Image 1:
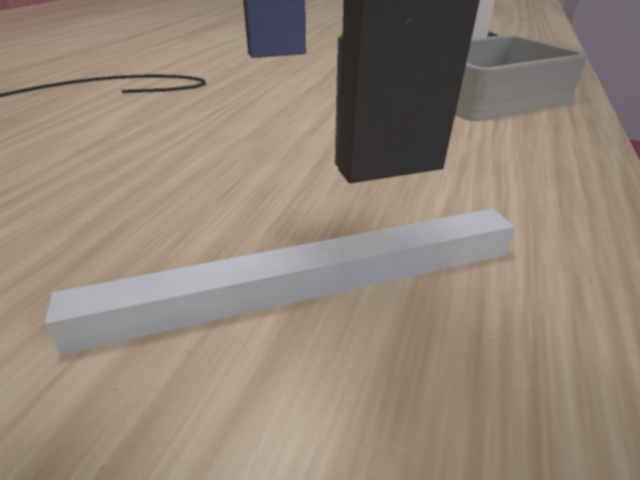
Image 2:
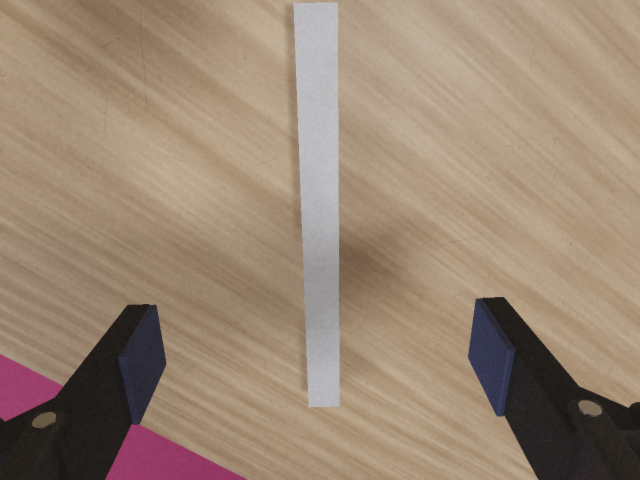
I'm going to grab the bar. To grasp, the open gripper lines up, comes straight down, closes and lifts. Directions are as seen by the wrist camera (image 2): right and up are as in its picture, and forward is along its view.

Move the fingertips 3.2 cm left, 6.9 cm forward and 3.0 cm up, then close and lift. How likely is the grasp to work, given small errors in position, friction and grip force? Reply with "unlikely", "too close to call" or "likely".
likely

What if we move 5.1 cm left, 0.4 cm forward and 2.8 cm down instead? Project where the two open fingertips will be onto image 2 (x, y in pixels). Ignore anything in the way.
(15, 414) and (317, 408)

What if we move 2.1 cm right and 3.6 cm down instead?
(225, 444) and (534, 437)

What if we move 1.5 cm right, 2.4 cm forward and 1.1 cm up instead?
(221, 293) and (489, 288)

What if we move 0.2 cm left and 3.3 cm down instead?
(155, 434) and (464, 427)

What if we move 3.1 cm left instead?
(66, 334) and (376, 328)

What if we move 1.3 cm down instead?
(162, 373) and (471, 367)

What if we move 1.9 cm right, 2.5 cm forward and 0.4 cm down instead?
(234, 331) and (500, 325)
